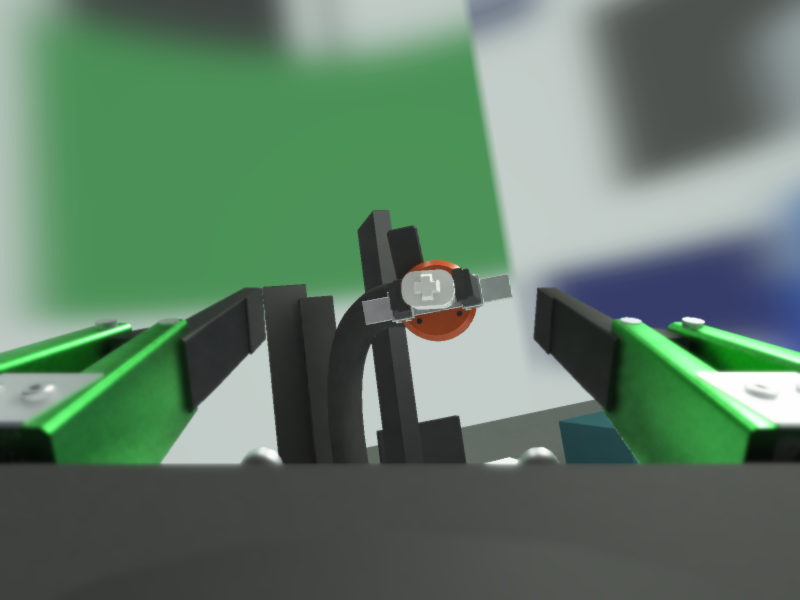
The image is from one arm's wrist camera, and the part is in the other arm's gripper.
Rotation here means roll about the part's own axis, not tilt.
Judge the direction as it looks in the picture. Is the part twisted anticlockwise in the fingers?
no
